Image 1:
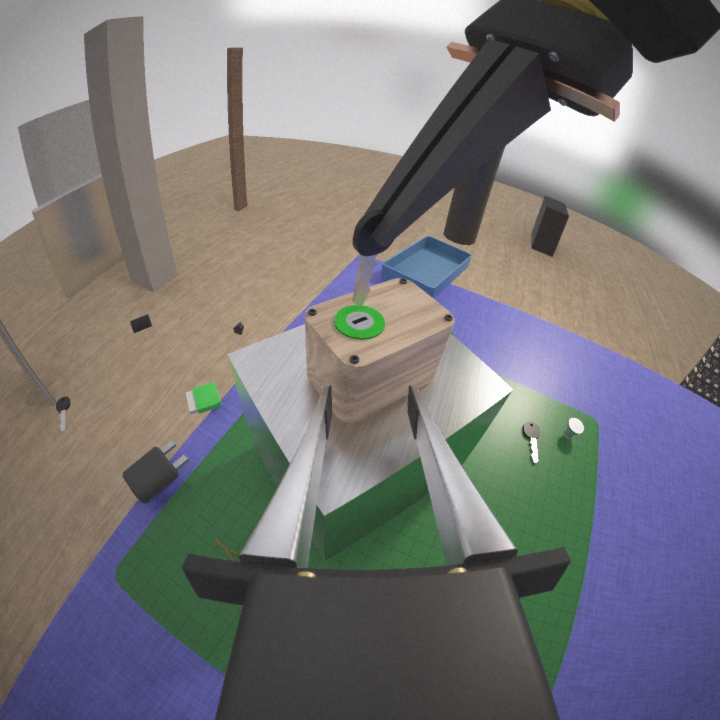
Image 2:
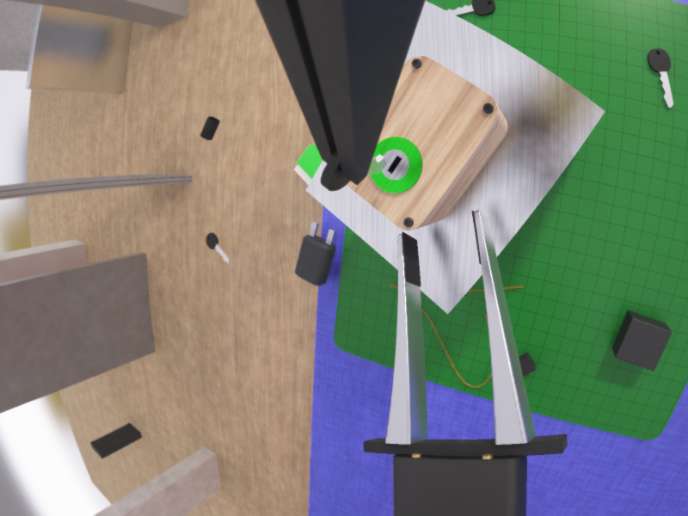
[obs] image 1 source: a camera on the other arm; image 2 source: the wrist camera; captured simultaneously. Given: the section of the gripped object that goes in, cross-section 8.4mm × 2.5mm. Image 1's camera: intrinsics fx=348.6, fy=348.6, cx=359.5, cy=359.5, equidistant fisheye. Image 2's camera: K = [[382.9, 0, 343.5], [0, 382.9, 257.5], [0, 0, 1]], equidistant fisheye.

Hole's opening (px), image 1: [359, 320]
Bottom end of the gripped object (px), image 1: [359, 304]
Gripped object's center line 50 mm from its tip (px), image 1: [379, 217]
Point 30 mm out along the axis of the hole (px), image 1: [365, 272]
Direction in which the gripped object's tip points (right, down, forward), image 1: [-0.17, 0.63, 0.76]
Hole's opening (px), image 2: [394, 164]
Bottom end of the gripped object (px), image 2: [383, 164]
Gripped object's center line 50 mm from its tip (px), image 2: [336, 163]
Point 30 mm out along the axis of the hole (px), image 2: [366, 161]
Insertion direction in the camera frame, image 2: [0.49, -0.18, 0.85]
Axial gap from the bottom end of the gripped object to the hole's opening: 10 mm
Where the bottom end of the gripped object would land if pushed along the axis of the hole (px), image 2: [392, 165]
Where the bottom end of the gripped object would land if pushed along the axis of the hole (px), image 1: [357, 319]

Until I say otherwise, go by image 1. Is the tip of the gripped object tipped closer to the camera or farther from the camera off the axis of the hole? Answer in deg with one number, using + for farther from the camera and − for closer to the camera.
4

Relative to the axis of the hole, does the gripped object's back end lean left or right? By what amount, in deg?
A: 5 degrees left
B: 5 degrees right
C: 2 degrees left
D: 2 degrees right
B

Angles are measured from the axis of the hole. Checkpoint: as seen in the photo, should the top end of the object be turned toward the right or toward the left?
left

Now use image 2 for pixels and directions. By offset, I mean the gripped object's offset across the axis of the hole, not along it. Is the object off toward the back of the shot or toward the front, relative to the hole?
Toward the back

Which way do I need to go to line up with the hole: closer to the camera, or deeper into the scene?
Closer to the camera.
